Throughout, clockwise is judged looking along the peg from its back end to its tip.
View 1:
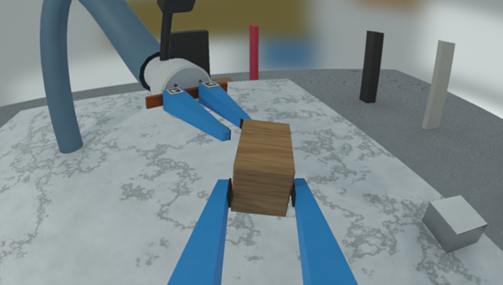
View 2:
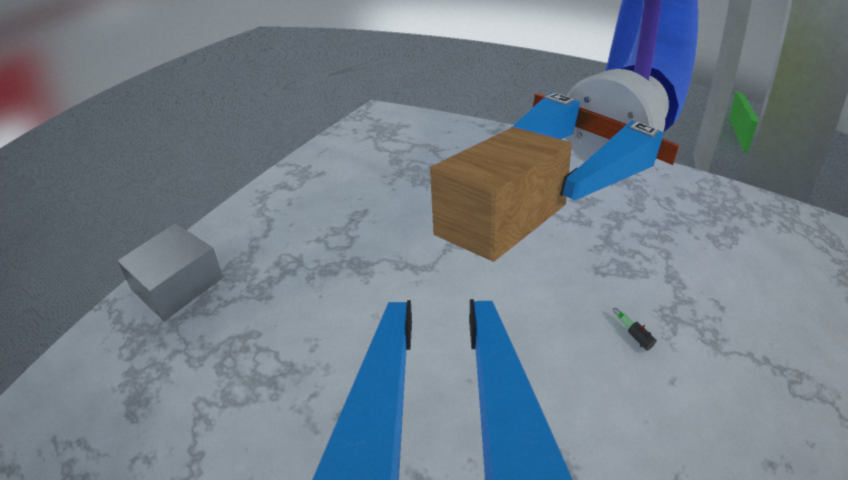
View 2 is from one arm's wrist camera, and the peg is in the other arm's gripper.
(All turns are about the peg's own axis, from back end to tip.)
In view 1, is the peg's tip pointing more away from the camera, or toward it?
Away

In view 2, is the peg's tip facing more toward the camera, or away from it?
Toward

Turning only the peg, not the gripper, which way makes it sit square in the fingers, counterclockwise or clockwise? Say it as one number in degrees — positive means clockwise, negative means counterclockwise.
-7
